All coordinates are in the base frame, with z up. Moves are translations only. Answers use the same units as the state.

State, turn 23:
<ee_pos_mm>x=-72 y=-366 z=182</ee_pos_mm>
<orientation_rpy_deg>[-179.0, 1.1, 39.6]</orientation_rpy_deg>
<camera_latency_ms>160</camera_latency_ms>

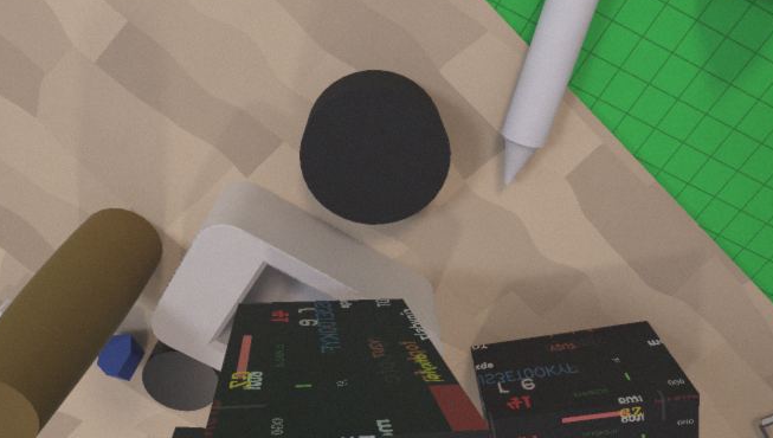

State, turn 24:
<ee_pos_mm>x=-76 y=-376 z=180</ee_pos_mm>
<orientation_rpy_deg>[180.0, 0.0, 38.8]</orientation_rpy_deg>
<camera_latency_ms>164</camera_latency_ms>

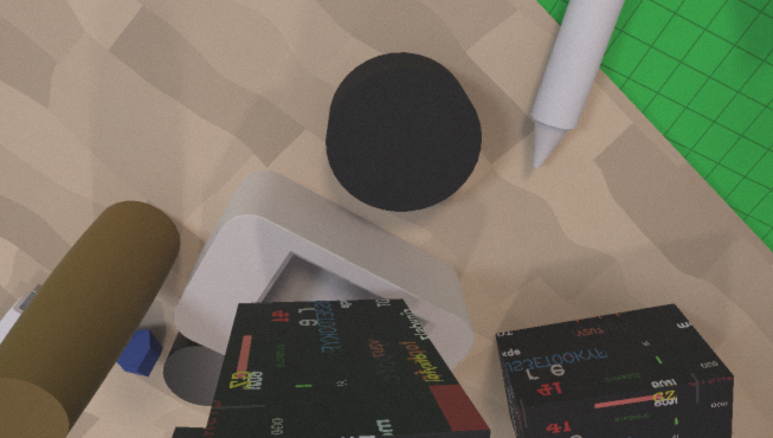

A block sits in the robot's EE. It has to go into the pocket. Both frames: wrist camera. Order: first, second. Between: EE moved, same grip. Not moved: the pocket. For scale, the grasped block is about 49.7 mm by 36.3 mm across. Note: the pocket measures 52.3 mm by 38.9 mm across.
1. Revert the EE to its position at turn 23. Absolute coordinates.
x=-72 y=-366 z=182
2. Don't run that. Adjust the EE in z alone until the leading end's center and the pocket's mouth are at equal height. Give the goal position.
x=-76 y=-376 z=161
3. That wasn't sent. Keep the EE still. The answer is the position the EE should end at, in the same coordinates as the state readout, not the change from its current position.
x=-76 y=-376 z=180
